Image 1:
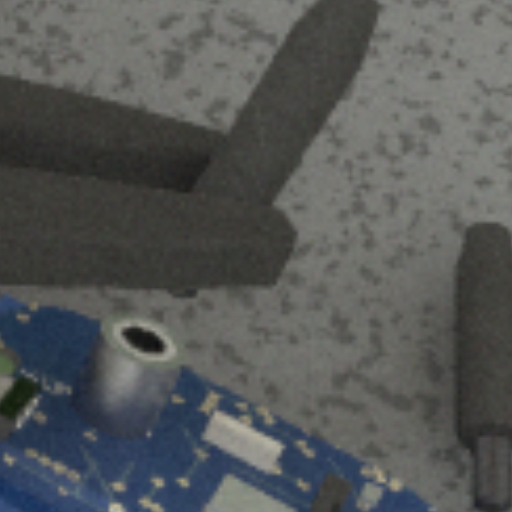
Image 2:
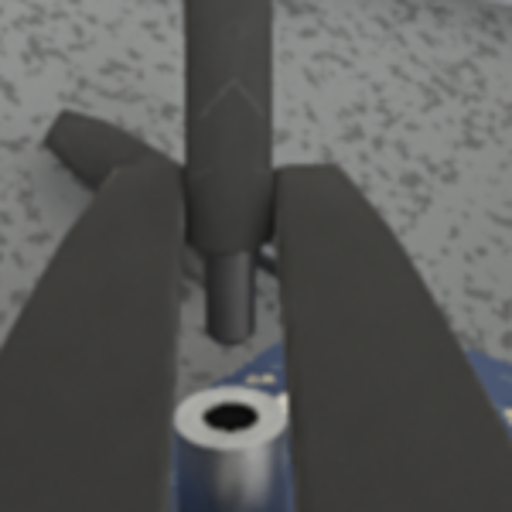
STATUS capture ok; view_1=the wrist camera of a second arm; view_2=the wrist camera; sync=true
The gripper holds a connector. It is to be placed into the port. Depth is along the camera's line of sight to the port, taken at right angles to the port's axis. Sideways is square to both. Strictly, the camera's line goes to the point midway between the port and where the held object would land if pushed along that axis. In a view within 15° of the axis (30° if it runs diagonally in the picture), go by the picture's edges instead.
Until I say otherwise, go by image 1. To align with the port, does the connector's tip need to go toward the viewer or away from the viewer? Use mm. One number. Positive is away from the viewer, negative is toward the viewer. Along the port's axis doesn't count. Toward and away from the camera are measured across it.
-0.5
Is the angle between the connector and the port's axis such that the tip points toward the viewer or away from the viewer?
toward
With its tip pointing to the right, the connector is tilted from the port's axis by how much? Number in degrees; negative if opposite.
-6.1
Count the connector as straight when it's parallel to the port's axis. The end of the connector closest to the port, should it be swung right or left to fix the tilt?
It should be swung right.
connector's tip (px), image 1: [174, 289]
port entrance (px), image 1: [144, 340]
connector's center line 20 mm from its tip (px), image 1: [251, 166]
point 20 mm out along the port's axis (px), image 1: [202, 217]
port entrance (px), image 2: [230, 417]
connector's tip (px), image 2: [230, 339]
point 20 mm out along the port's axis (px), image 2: [229, 243]
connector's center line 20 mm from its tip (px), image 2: [229, 154]
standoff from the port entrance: 8.6 mm
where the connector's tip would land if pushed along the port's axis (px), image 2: [230, 412]
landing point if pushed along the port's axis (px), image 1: [150, 341]
